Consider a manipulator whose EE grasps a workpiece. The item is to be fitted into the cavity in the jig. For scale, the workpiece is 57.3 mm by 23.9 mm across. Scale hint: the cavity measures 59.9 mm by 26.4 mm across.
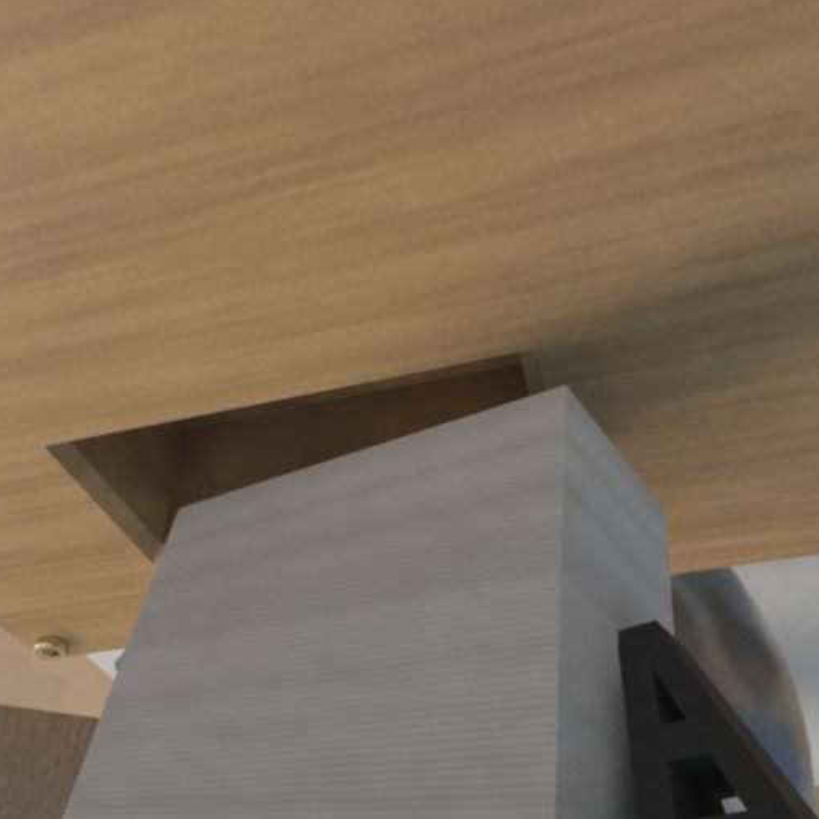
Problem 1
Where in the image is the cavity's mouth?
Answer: [314, 473]
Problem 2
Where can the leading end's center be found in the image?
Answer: [401, 504]
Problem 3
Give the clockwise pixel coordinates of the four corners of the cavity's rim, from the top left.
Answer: [65, 452], [521, 363], [552, 492], [158, 555]
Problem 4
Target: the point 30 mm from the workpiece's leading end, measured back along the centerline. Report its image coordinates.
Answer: [358, 751]
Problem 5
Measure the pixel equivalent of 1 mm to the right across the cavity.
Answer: 7.5
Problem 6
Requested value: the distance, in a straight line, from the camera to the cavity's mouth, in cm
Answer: 11.4 cm
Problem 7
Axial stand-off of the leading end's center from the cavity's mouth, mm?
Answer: 7 mm
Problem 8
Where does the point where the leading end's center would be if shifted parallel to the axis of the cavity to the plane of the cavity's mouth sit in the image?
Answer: [400, 456]
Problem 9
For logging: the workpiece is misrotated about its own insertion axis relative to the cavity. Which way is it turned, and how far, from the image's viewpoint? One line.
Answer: counterclockwise 20 degrees
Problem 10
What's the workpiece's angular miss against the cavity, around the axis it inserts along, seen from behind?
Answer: 20 degrees counterclockwise
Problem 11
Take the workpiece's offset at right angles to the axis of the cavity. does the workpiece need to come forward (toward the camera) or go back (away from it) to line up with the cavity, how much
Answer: back, 4 mm
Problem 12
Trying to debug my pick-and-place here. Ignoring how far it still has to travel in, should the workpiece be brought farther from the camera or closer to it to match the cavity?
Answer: Farther
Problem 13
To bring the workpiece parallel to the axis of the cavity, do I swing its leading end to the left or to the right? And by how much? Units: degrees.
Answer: Left, 9 degrees
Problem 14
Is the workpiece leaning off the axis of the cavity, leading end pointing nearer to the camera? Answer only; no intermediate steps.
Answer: Yes
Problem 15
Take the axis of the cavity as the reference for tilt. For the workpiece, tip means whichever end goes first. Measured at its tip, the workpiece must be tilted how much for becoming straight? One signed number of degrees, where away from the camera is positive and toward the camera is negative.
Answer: +2°
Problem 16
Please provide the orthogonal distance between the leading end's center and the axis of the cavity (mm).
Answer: 12 mm
